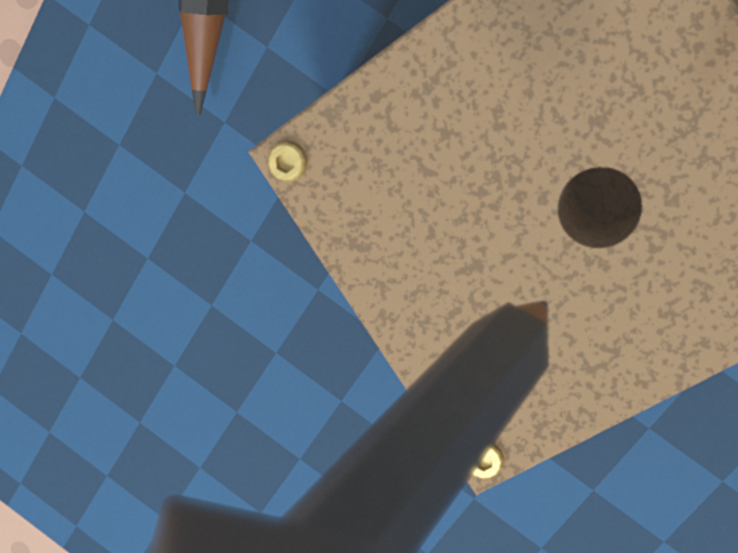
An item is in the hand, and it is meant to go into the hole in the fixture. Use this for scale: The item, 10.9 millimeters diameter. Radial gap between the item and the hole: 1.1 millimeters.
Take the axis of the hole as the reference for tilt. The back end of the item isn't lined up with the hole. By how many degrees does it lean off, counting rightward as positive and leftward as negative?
-3°

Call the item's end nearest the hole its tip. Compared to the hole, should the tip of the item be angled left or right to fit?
Left.

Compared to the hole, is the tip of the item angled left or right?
Right.

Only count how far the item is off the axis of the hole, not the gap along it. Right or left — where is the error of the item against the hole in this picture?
Left

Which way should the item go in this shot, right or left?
It should go right.

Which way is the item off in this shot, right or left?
It's off to the left.

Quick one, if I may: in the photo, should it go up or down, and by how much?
Up, 5.8 mm

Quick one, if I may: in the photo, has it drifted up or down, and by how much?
Down, 5.8 mm

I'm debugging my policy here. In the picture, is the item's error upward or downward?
Downward
